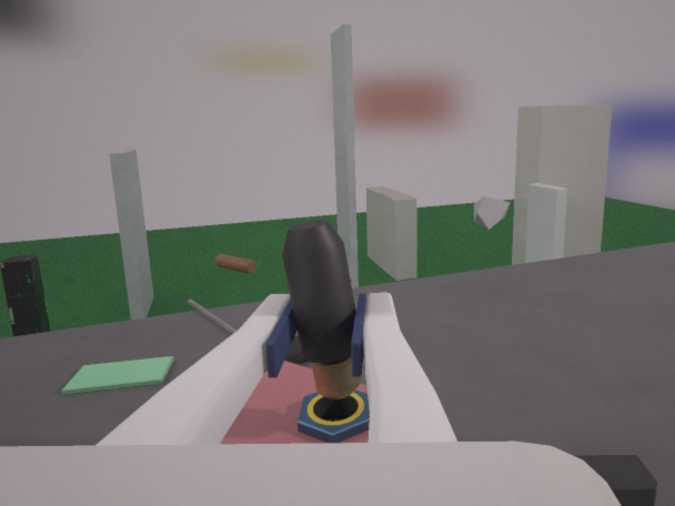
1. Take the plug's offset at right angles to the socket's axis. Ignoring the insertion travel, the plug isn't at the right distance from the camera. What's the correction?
Move it farther from the camera.
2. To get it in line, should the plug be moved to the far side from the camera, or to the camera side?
To the far side from the camera, 5.1 mm.
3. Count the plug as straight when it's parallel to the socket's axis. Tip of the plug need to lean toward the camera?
No
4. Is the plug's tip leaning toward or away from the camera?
It's leaning toward the camera.
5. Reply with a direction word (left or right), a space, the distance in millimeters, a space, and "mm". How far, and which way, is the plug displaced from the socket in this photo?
right 1.5 mm
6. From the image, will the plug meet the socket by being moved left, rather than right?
Yes
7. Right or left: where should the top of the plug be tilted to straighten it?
right
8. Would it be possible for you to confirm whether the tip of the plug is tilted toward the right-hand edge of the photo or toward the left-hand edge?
It is tilted toward the right-hand edge.
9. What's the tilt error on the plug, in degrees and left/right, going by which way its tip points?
7.9° right
